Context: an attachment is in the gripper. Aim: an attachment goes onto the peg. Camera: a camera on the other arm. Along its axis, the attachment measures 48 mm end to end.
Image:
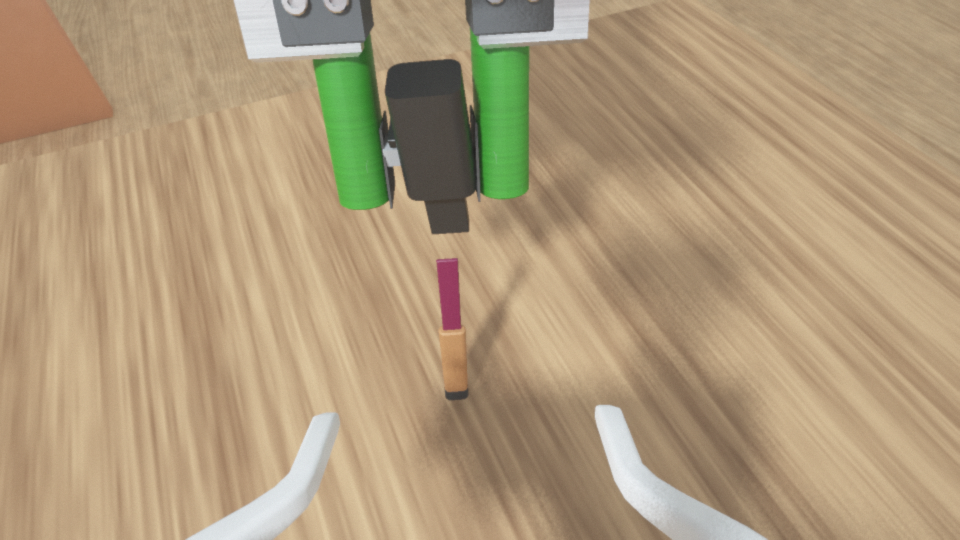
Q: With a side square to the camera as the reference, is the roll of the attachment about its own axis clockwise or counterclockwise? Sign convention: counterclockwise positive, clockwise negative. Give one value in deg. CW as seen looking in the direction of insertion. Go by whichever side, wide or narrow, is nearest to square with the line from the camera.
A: -8.5
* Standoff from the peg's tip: 11.0 mm
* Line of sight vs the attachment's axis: 42.4°

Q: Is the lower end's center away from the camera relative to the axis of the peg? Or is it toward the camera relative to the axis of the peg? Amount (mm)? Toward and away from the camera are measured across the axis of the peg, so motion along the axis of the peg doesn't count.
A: Away, 2.9 mm
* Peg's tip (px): [447, 259]
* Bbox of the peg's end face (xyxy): [436, 257, 458, 261]

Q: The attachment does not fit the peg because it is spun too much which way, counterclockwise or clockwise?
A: clockwise

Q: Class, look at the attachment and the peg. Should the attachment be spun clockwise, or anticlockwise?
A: anticlockwise
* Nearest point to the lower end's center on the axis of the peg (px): [445, 234]

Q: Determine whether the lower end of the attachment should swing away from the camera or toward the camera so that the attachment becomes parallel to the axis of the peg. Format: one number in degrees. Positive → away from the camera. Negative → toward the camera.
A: -0.4

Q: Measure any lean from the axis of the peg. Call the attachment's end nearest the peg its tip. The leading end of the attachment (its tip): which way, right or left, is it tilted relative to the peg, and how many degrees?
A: Right, 4.8°
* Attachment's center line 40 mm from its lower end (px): [429, 109]
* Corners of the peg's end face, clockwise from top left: [436, 258], [457, 257], [458, 260], [436, 261]

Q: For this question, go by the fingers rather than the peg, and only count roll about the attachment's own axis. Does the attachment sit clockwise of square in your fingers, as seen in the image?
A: Yes

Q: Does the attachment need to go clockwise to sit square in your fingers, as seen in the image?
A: No
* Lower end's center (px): [450, 226]
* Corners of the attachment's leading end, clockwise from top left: [432, 221], [469, 218], [469, 232], [431, 235]

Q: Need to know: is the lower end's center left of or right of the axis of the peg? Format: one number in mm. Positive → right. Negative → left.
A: +1.6

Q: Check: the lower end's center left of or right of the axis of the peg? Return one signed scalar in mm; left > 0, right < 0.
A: -1.6
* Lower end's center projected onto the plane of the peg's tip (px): [452, 251]
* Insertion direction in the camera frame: [0.00, 0.62, 0.79]
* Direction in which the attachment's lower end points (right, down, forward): [0.08, 0.60, 0.79]
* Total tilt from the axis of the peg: 4.8°
